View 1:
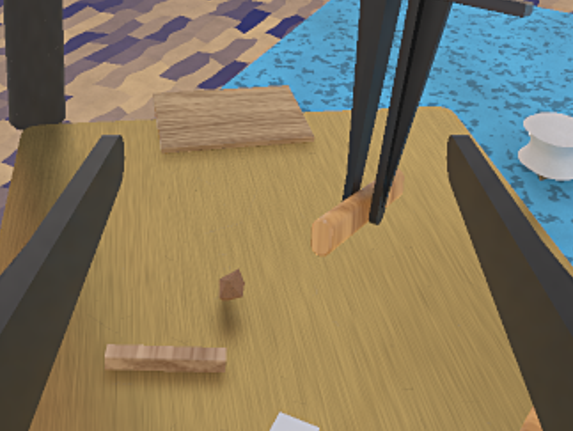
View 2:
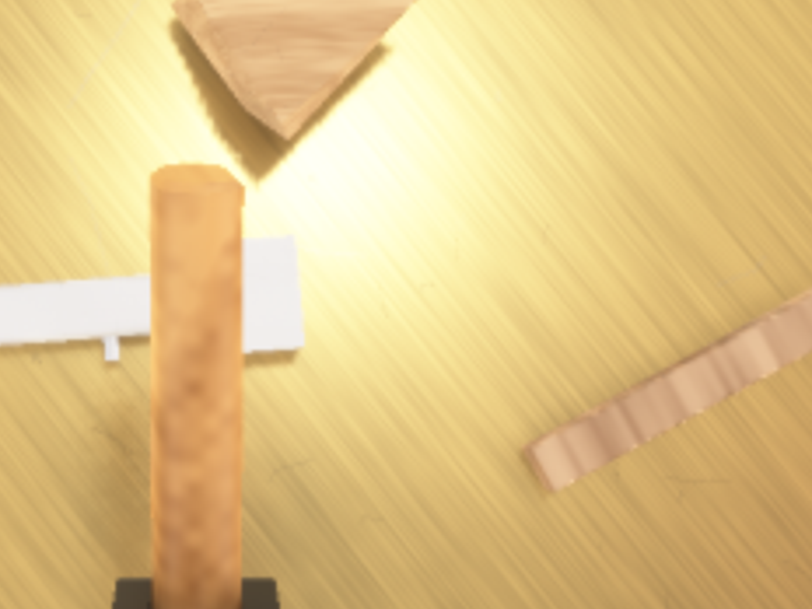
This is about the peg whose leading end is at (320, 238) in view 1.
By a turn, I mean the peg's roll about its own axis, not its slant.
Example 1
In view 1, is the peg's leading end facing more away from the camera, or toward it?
Toward

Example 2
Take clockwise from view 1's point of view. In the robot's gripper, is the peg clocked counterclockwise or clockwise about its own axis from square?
Counterclockwise
